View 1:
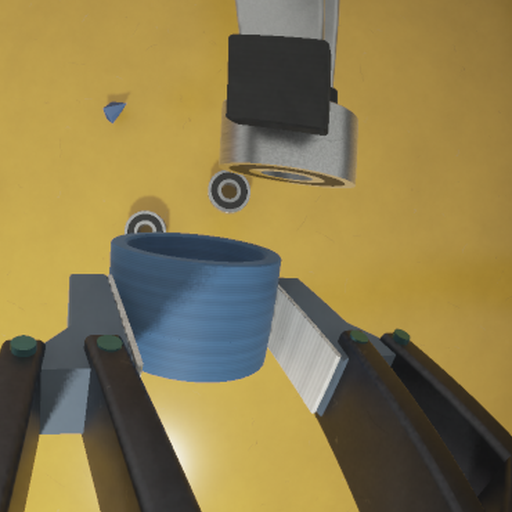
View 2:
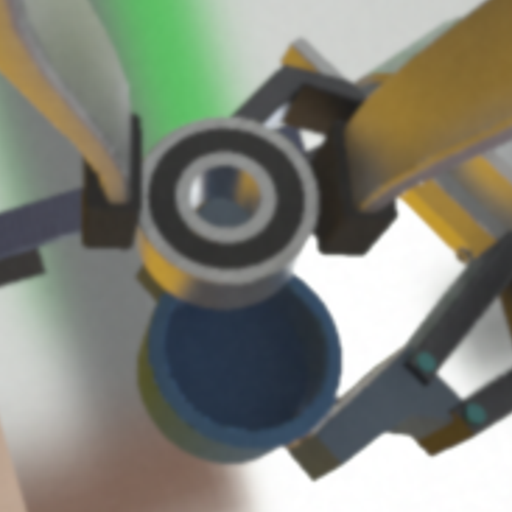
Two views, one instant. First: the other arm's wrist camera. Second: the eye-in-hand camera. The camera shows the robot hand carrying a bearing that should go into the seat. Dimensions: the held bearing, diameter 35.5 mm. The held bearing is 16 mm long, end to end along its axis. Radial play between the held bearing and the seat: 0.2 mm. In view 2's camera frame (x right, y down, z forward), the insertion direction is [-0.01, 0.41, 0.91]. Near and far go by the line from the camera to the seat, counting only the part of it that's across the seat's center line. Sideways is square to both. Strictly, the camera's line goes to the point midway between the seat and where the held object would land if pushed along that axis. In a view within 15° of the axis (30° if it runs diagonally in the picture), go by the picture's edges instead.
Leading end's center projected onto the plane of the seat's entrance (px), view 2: (204, 259)
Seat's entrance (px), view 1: (196, 245)
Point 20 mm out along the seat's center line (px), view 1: (201, 166)
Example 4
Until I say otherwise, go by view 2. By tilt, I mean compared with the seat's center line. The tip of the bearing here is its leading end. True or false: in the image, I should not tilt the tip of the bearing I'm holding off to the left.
False
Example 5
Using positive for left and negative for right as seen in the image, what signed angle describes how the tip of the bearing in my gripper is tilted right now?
-5.9°
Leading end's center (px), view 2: (219, 227)
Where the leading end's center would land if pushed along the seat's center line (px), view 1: (279, 254)
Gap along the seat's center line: 19.8 mm
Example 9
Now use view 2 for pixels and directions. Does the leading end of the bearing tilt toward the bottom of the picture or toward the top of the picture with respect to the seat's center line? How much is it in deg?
0.4° down
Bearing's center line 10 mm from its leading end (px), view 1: (289, 136)
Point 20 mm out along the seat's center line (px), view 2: (266, 323)
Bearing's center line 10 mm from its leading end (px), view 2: (223, 209)
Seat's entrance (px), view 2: (246, 347)
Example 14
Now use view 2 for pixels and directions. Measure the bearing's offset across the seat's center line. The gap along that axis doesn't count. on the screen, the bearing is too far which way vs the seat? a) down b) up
b
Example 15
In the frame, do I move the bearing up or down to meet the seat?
down
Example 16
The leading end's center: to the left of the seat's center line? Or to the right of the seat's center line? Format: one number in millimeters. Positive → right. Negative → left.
-7.9
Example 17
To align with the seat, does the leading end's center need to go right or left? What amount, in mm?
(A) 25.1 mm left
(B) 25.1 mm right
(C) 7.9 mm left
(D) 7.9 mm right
D
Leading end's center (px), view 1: (286, 175)
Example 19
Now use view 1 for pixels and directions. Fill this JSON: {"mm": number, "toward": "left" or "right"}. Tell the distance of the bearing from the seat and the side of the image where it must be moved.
{"mm": 21.8, "toward": "left"}
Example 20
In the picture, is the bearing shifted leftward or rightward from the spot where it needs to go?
It's shifted rightward.
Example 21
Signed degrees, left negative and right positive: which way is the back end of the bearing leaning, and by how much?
+1.5°
